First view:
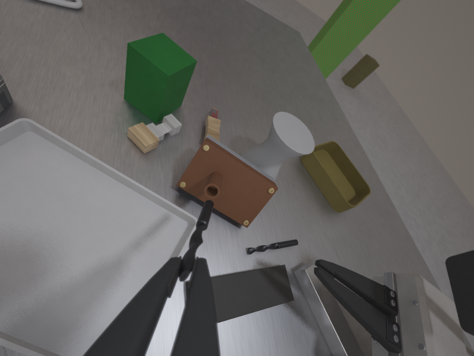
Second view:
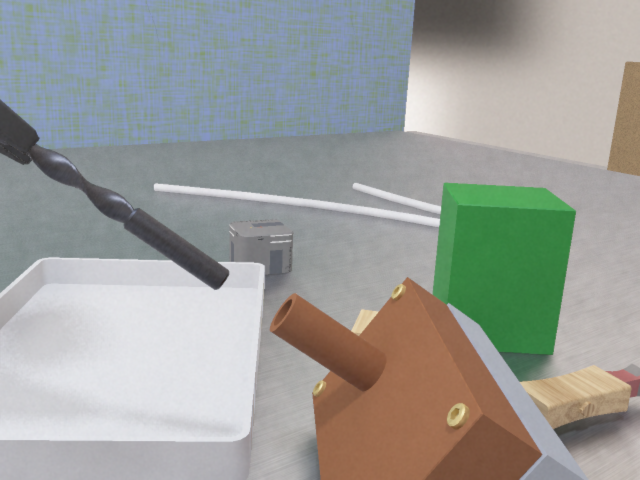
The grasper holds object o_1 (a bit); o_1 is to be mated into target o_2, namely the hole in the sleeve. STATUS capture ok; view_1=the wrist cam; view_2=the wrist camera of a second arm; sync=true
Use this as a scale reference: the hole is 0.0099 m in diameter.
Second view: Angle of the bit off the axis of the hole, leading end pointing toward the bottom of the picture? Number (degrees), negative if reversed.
1
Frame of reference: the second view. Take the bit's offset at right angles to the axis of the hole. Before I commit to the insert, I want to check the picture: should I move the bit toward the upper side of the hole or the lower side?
Move it toward the upper side in the picture.
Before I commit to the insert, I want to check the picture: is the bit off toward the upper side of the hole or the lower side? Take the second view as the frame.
It's off toward the lower side in the picture.
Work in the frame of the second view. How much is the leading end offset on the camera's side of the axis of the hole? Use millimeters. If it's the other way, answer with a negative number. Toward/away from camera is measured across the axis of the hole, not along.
0.5
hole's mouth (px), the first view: (212, 191)
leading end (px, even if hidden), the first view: (209, 203)
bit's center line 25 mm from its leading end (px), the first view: (203, 219)
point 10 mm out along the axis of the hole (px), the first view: (210, 195)
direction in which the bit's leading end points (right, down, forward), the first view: [0.01, -0.29, 0.96]
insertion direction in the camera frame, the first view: [0.00, -0.32, 0.95]
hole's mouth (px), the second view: (282, 312)
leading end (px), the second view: (223, 281)
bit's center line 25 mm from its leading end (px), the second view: (155, 234)
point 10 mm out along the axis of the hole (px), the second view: (257, 295)
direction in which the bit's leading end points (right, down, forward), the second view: [0.79, 0.58, 0.20]
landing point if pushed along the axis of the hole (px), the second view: (279, 318)
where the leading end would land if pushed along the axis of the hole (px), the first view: (212, 193)
